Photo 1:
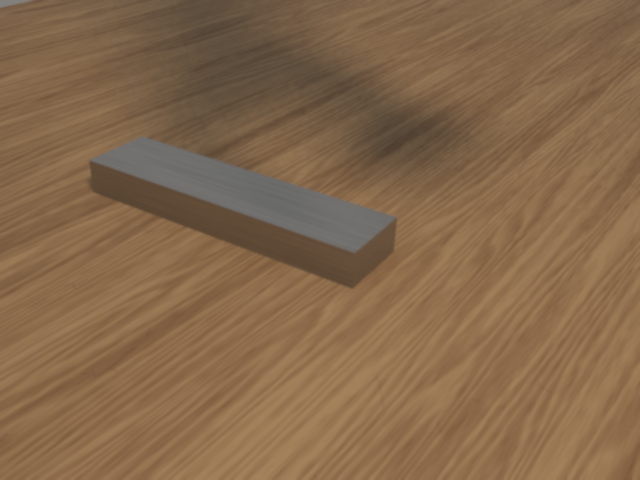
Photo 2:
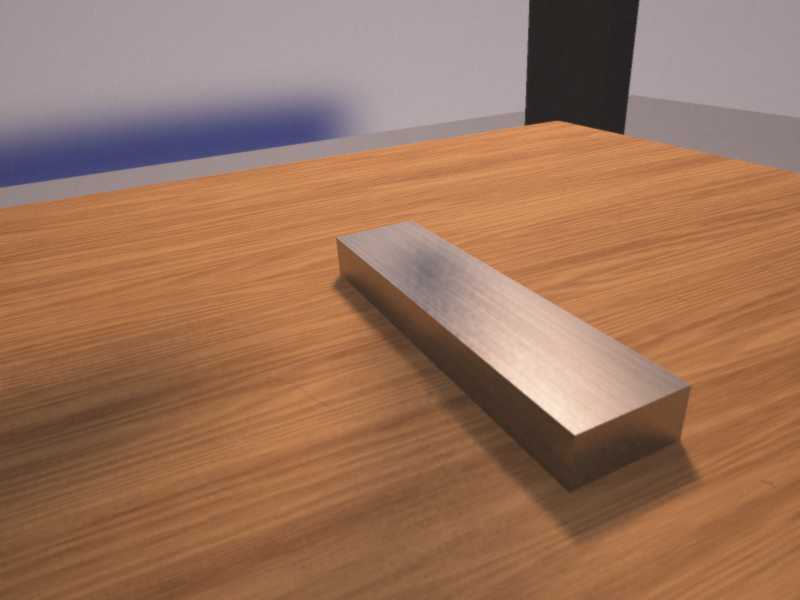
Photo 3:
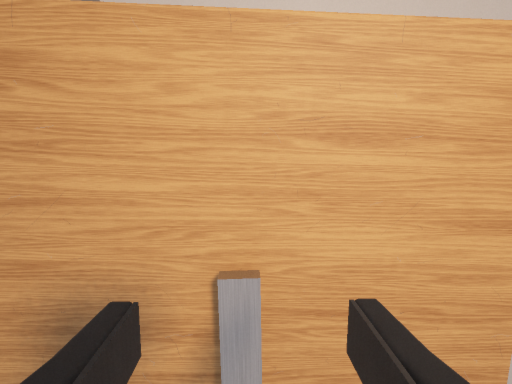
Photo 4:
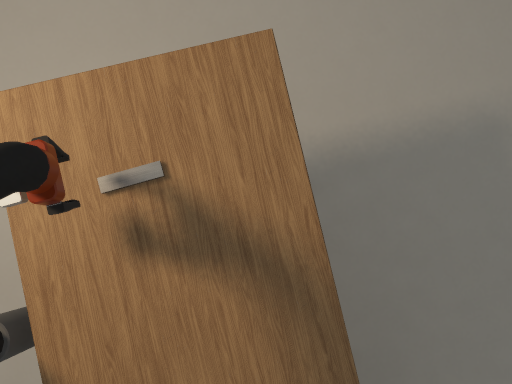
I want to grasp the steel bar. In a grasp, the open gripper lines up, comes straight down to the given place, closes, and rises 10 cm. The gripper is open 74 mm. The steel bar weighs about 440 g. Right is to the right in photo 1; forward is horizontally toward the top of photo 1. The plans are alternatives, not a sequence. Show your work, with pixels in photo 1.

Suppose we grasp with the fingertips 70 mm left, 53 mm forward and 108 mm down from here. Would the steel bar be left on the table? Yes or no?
Open fingertips: (179, 245) and (297, 174)
Their height above the table: 6 mm
Way in: clear.
The fingers overlap it by 9 mm from their tips.
Width at the pads: 30 mm
Once gripped, the pads press on it head-on.
Weight: about 440 g
Center of mass: (235, 203), 2 mm horizontally from the middle of where it's gripped
The pads can hold that.
Answer: No

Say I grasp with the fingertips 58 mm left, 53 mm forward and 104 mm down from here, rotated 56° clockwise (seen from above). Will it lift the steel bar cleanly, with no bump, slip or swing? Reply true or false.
Open fingertips: (178, 196) and (368, 202)
Their height above the table: 9 mm
Way in: a finger hits the steel bar at (175, 191).
Answer: false

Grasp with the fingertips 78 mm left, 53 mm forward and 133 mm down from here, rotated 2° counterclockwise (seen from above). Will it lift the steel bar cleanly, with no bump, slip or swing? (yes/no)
Open fingertips: (164, 303) and (275, 223)
Their height above the table: -19 mm
Way in: a finger hits the table at (179, 271).
Answer: no

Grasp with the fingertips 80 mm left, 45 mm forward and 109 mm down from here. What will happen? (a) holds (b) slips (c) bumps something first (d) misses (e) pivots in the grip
Open fingertips: (147, 258) and (273, 183)
Their height above the table: 5 mm
Way in: clear.
The fingers overlap it by 10 mm from their tips.
Width at the pads: 30 mm
Once gripped, the pads press on it head-on.
Weight: about 440 g
Center of mass: (235, 203), 2 mm horizontally from the middle of where it's gripped
The pads can hold that.
Answer: a

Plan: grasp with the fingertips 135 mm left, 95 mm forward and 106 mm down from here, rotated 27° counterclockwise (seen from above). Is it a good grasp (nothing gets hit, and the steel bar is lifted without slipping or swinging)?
Open fingertips: (70, 190) and (130, 121)
Their height above the table: 8 mm
Way in: clear.
The fingers overlap it by 7 mm from their tips.
They only catch its edge, so the first finger pushes it aside.
Answer: No

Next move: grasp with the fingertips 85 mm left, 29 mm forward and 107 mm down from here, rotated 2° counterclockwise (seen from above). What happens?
Open fingertips: (127, 279) and (256, 195)
Their height above the table: 7 mm
Way in: a finger hits the steel bar at (238, 171).
Answer: A finger hits the steel bar on the way in.

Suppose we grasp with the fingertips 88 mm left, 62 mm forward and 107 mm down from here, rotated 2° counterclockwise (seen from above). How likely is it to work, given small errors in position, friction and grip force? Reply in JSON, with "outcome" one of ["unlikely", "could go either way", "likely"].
Open fingertips: (136, 231) and (253, 161)
Their height above the table: 7 mm
Way in: clear.
The fingers overlap it by 8 mm from their tips.
Width at the pads: 30 mm
Once gripped, the pads press on it head-on.
Weight: about 440 g
Center of mass: (235, 203), 18 mm horizontally from the middle of where it's gripped
The pads can hold that.
Answer: {"outcome": "likely"}
